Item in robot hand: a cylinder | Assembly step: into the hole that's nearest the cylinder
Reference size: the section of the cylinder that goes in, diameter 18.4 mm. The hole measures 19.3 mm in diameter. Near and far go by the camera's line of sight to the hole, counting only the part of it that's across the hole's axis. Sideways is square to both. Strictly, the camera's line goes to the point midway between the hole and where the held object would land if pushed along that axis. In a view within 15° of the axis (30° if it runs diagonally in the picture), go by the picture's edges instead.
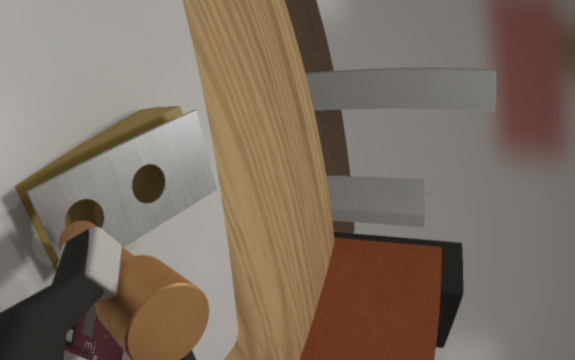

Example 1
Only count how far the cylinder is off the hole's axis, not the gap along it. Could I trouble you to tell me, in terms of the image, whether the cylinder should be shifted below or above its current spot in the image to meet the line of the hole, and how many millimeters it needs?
Above, 8.9 mm
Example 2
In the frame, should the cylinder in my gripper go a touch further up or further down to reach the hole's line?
up
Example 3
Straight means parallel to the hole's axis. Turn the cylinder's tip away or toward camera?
toward
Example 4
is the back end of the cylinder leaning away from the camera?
no
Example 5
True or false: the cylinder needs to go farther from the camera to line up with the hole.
True
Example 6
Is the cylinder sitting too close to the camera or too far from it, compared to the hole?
Too close
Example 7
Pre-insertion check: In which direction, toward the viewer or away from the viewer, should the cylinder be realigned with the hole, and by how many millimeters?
Away from the viewer, 4.9 mm
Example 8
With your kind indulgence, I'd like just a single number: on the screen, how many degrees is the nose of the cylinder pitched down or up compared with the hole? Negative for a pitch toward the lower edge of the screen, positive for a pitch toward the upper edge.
+4°
